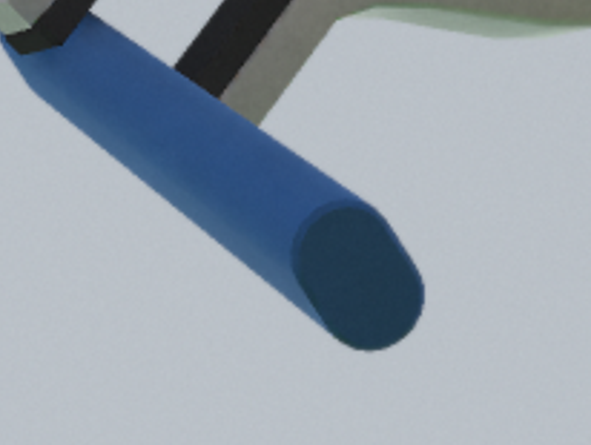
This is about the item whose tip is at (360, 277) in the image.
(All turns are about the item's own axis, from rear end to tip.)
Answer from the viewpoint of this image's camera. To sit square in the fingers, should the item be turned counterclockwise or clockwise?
Counterclockwise

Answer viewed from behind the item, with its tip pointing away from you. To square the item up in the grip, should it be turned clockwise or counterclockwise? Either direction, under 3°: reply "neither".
Clockwise
